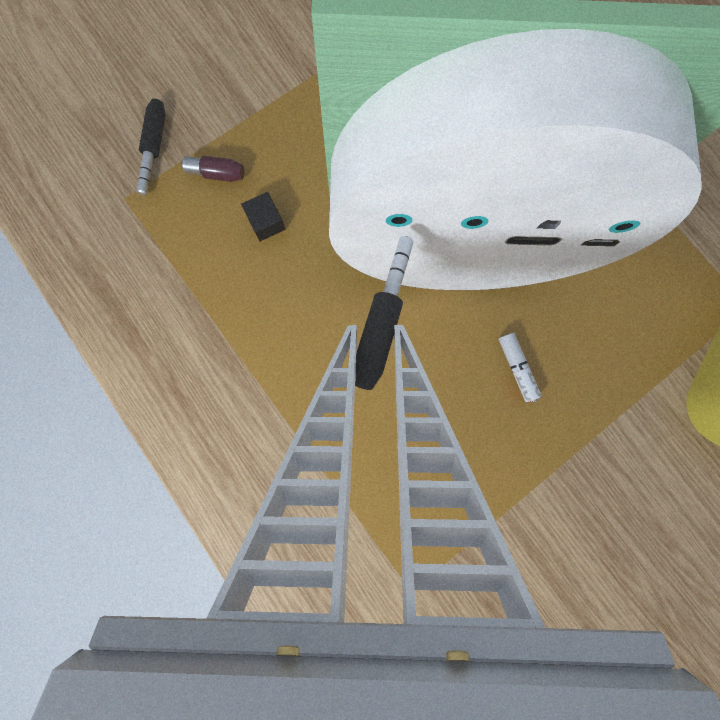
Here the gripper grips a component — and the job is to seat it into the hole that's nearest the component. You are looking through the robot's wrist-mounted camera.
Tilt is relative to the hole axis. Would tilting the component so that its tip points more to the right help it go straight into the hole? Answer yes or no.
no

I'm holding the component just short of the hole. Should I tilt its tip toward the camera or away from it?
Toward the camera.

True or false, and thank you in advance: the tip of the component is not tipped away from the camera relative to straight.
False

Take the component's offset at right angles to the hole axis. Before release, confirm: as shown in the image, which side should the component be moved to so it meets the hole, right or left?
Left

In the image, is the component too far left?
No

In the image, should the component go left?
Yes
